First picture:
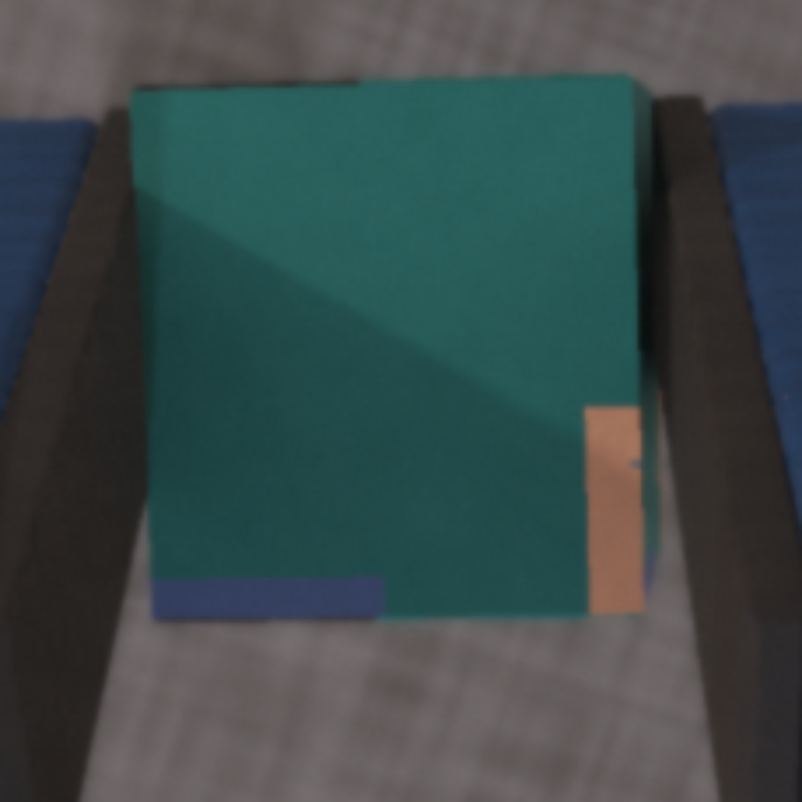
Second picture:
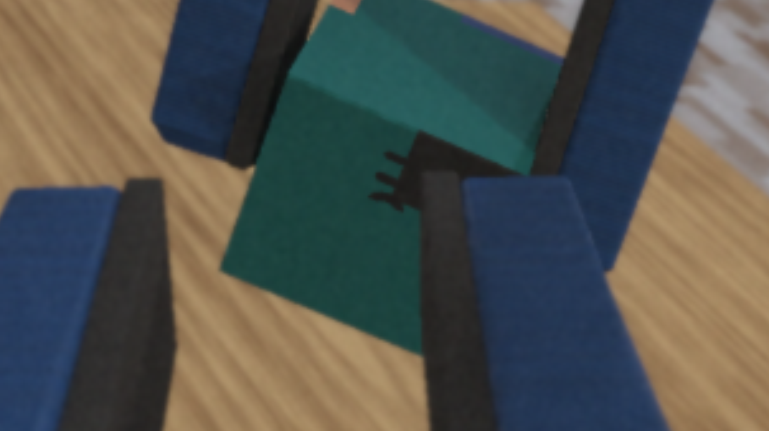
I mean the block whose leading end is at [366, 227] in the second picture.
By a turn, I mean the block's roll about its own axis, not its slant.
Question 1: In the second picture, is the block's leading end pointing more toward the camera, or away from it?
Toward

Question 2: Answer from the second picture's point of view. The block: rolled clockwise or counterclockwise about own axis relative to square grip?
Clockwise

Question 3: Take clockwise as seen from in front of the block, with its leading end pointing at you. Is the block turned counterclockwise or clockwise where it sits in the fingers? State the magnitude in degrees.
Clockwise, 6.2 degrees

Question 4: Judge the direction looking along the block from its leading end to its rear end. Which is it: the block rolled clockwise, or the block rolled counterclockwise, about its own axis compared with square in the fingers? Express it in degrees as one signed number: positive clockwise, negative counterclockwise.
6.2

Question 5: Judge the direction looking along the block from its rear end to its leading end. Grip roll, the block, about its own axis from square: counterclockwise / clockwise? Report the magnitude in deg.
Counterclockwise, 6.2 degrees
